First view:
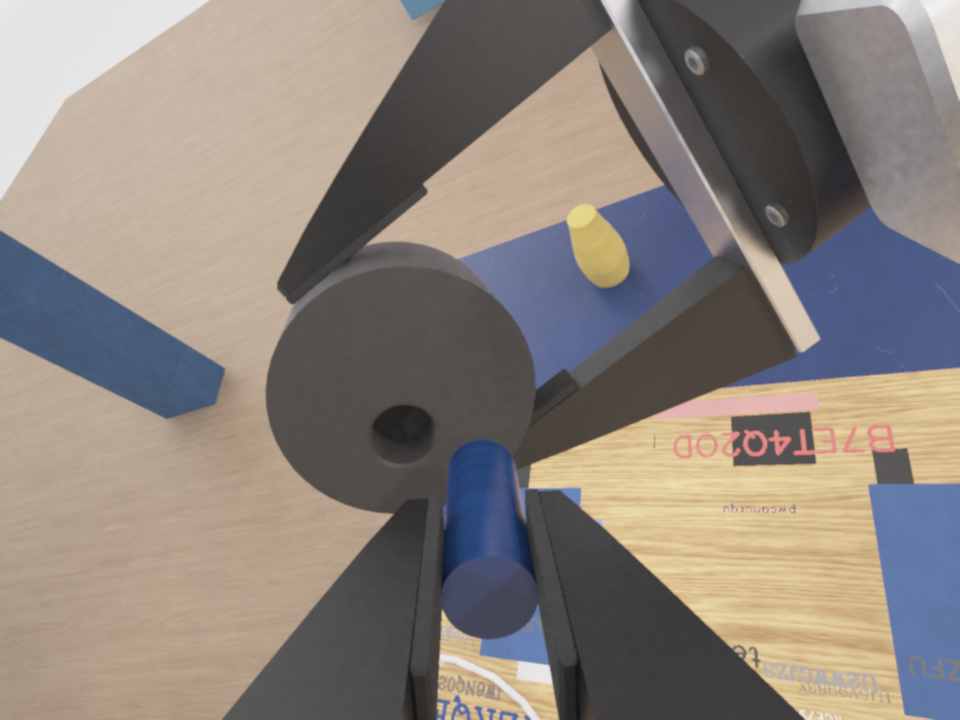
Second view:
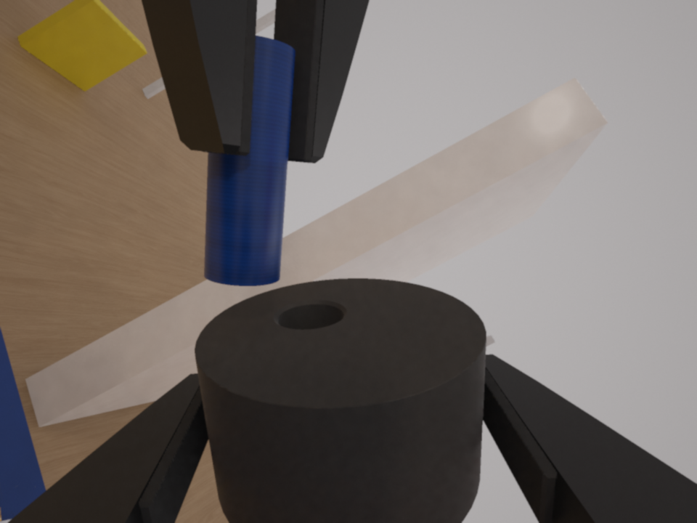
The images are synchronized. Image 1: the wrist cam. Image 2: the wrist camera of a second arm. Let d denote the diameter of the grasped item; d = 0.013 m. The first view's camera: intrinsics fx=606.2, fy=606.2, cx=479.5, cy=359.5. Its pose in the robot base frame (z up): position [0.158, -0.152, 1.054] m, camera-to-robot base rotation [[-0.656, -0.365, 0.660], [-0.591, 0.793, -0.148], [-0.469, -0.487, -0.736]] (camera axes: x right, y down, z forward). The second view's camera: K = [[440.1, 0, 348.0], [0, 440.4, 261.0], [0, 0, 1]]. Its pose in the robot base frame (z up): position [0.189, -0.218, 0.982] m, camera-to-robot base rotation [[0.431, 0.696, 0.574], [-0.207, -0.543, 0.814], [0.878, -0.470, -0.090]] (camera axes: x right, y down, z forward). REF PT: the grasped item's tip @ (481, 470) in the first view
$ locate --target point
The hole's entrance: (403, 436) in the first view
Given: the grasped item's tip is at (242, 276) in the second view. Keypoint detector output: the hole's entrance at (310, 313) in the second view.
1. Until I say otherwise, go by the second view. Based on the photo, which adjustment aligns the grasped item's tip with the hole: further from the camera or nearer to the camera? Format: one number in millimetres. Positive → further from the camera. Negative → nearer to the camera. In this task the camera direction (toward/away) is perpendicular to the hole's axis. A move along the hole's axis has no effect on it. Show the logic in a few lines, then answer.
The second view: tip at (242, 276), hole at (310, 313)
The first view: tip at (481, 470), hole at (403, 436)
Let g be the gap along the axis, d the offset away from the second view's camera, and s the offset to the right in the second view
s ≈ -11.9 mm
In the second view it looks 7.6 mm out along the axis: 0.92 g + 0.39 d + 0.03 s = 7.6
In the first view it looks 13.9 mm across the axis (right is positive): -0.75 d - 0.66 s = 13.9
Solving: g = 12.1 mm, d = -8.1 mm
So: 8.1
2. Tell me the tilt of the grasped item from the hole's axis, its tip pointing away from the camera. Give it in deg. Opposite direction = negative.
-3
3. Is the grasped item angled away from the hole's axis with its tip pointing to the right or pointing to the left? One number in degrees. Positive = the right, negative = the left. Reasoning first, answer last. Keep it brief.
Tip at (242, 276)
20 mm back along its center line: (248, 160)
If it were straight, that would be at (228, 160)
The difference has a component of 19.7 px to the right
At about 6.2 px/mm, that's 19.7 / 6.2 = 3.2 mm
Its tail end leans asin(3.2 / 20) = 9° that way, so its tip points to the left
So: -9
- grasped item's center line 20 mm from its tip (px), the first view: (485, 526)
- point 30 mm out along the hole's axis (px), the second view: (298, 164)
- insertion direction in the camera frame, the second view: [0.05, 0.96, 0.29]
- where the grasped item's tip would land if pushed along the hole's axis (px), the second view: (250, 338)
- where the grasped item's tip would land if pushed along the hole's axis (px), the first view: (471, 441)
